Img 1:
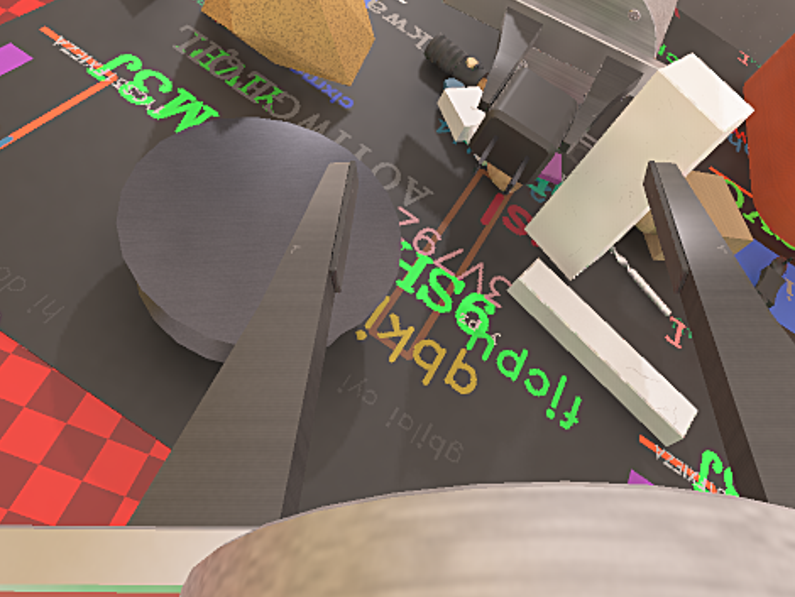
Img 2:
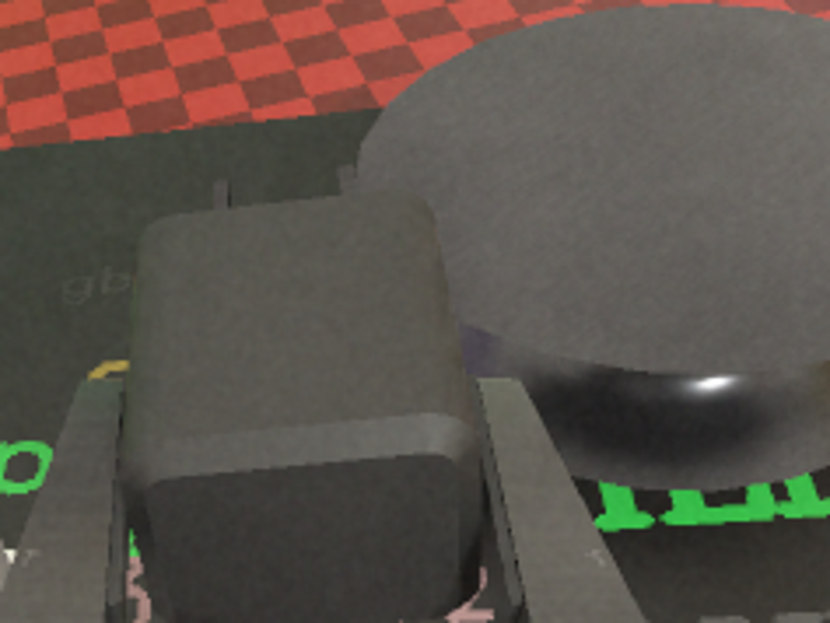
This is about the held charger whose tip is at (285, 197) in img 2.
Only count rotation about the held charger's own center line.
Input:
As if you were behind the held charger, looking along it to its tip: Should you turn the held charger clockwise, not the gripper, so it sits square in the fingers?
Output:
Yes
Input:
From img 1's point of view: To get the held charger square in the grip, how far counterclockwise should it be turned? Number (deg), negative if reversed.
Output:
8
